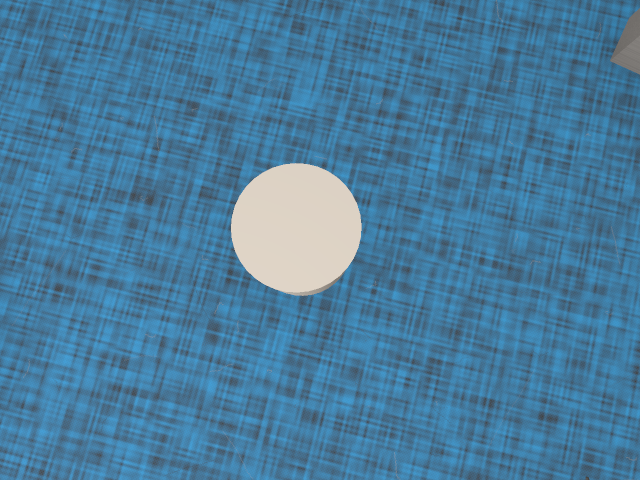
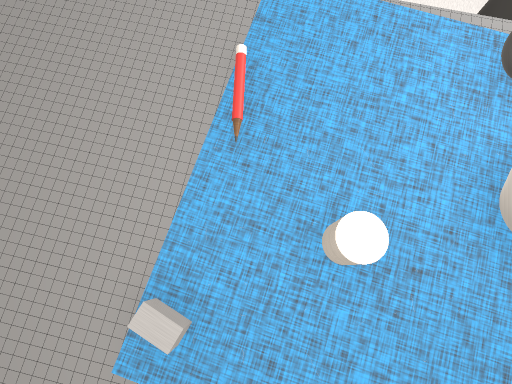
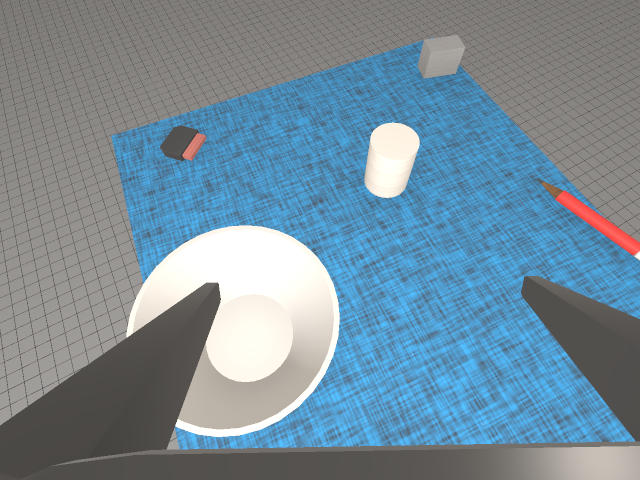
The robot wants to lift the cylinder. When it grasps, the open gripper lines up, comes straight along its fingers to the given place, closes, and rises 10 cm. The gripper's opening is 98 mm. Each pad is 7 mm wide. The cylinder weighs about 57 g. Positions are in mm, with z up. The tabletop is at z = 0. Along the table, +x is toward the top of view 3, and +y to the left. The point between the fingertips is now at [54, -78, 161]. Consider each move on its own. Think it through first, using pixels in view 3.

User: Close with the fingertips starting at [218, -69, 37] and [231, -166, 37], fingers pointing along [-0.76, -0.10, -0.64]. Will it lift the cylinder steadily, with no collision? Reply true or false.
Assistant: Open fingertips: [330, 154] and [444, 141]
Their height above the table: 37 mm
Way in: clear.
The fingers overlap it by 20 mm from their tips.
Width at the pads: 38 mm
Once gripped, the pads press on it about 15° from head-on.
Weight: about 57 g
Center of mass: [389, 161]
The pads can hold that.
Answer: true

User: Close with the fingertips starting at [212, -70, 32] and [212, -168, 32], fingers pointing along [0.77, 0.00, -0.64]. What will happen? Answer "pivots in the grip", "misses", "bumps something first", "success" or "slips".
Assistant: Open fingertips: [332, 164] and [448, 163]
Their height above the table: 32 mm
Way in: clear.
The fingers overlap it by 20 mm from their tips.
Width at the pads: 37 mm
Once gripped, the pads press on it about 15° from head-on.
Weight: about 57 g
Center of mass: [389, 161]
The pads can hold that.
Answer: success

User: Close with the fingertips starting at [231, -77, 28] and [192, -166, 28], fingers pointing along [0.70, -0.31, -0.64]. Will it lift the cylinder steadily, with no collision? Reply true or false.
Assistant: Open fingertips: [339, 150] and [448, 185]
Their height above the table: 28 mm
Way in: clear.
The fingers overlap it by 21 mm from their tips.
Width at the pads: 37 mm
Once gripped, the pads press on it about 15° from head-on.
Weight: about 57 g
Center of mass: [389, 161]
The pads can hold that.
Answer: true

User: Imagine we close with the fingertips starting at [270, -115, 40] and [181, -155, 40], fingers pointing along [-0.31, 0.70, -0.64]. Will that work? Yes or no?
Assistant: Open fingertips: [381, 107] and [441, 188]
Their height above the table: 40 mm
Way in: clear.
The fingers overlap it by 8 mm from their tips.
They meet a corner or a slope.
That's too steep for friction to hold.
Answer: No

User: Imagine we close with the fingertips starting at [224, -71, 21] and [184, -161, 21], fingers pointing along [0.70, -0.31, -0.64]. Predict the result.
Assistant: Open fingertips: [332, 162] and [441, 197]
Their height above the table: 21 mm
Way in: clear.
The fingers overlap it by 8 mm from their tips.
They meet a corner or a slope.
That's too steep for friction to hold.
Answer: It slips out as the fingers close.

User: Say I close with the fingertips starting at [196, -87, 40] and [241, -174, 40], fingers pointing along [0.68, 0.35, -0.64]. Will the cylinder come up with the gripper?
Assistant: Open fingertips: [353, 173] and [452, 130]
Their height above the table: 40 mm
Way in: clear.
The fingers overlap it by 19 mm from their tips.
Width at the pads: 38 mm
Once gripped, the pads press on it about 10° from head-on.
Weight: about 57 g
Center of mass: [389, 161]
The pads can hold that.
Answer: Yes

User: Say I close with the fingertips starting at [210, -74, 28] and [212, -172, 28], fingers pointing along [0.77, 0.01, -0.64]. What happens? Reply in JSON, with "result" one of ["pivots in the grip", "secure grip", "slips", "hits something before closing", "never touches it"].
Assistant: Open fingertips: [336, 168] and [451, 166]
Their height above the table: 28 mm
Way in: clear.
The fingers overlap it by 18 mm from their tips.
Width at the pads: 36 mm
Once gripped, the pads press on it about 20° from head-on.
Weight: about 57 g
Center of mass: [389, 161]
The pads can hold that.
Answer: {"result": "secure grip"}
